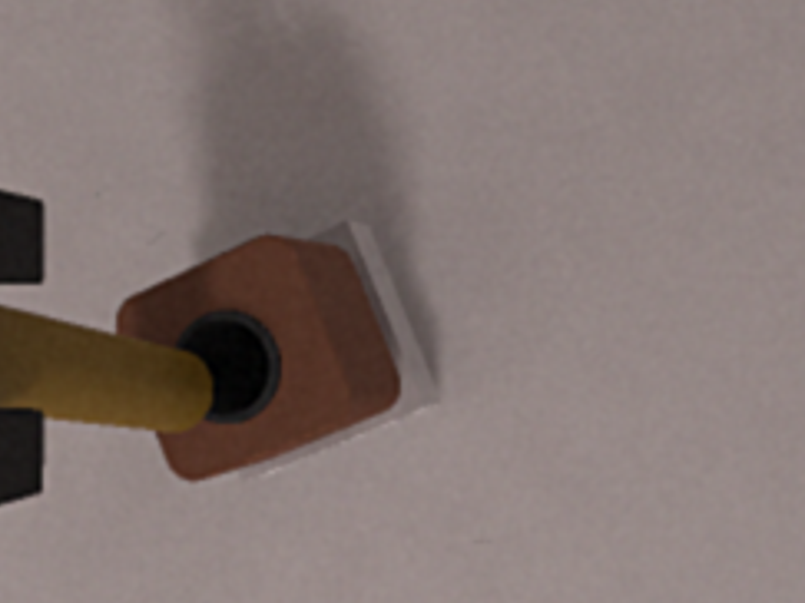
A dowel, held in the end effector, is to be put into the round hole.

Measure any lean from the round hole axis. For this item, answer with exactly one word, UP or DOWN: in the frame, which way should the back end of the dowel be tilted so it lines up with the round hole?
DOWN
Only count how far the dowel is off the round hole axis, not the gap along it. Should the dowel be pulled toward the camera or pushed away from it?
pulled
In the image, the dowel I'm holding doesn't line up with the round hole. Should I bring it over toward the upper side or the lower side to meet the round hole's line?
upper
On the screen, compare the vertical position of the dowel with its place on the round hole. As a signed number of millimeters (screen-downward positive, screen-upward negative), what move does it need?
-2 mm
